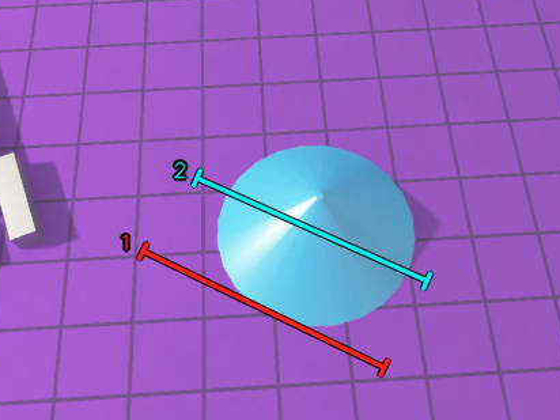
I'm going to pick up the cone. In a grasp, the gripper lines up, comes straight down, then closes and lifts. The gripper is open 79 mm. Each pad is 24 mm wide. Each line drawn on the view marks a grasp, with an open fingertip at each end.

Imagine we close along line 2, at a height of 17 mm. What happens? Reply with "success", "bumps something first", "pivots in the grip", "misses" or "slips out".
slips out
